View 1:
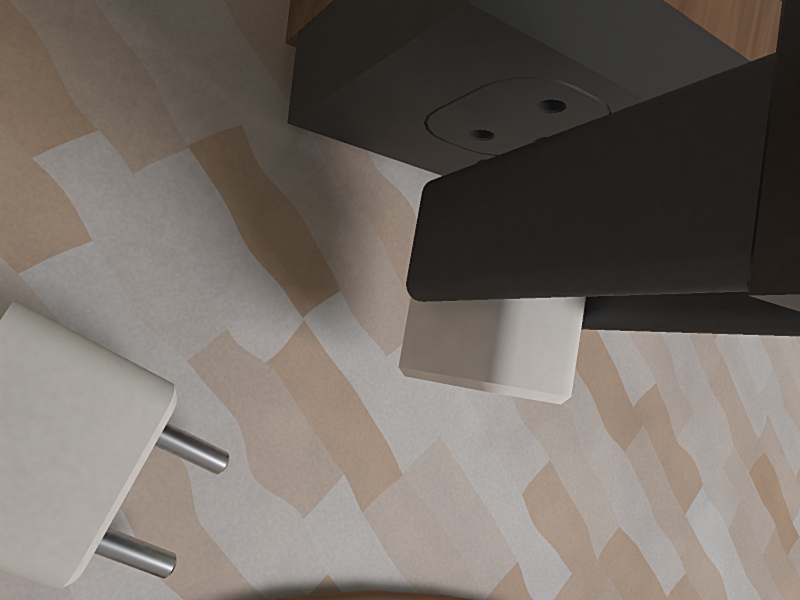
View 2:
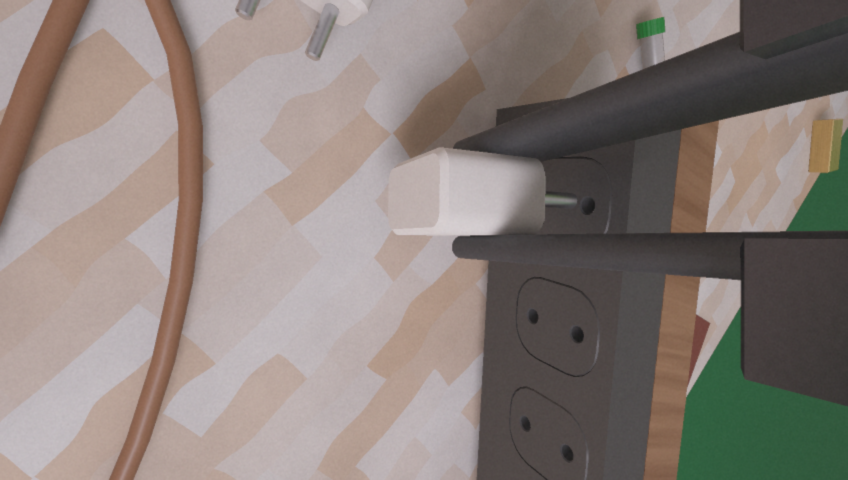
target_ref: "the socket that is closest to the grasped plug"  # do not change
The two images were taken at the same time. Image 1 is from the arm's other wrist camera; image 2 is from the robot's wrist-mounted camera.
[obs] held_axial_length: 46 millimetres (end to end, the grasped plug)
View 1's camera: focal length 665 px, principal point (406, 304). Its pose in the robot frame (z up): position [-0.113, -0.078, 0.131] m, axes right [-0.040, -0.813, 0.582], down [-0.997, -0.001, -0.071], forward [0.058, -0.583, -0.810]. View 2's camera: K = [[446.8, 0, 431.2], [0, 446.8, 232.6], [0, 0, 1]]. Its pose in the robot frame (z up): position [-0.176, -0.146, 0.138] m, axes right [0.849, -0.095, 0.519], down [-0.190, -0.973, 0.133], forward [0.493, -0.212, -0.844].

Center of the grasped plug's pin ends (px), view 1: (515, 152)
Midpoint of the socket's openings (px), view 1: (513, 121)
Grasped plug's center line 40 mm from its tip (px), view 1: (481, 357)
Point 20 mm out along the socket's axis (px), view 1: (507, 221)
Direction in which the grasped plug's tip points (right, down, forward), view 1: [0.17, -0.98, 0.10]
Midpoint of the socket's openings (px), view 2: (562, 203)
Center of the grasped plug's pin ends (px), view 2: (549, 203)
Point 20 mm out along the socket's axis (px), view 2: (513, 203)
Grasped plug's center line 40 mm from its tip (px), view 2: (431, 196)
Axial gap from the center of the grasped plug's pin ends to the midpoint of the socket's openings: 6.5 mm
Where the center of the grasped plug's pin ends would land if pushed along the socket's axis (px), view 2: (564, 203)
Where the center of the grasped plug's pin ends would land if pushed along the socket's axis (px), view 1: (517, 120)
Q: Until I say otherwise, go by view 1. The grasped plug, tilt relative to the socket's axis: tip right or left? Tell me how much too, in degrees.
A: Right, 5.4 degrees
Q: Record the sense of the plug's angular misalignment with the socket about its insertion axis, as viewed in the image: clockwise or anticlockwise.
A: anticlockwise
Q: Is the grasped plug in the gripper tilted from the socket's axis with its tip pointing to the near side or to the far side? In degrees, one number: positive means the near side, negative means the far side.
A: 2.0
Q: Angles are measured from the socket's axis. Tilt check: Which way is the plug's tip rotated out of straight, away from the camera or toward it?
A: The tip is rotated 2.0° toward the camera.
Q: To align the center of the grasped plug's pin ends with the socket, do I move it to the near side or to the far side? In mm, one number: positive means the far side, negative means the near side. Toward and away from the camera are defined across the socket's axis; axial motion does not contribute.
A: 0.7
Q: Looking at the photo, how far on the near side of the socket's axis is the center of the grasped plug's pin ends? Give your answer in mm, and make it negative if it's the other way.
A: 0.7
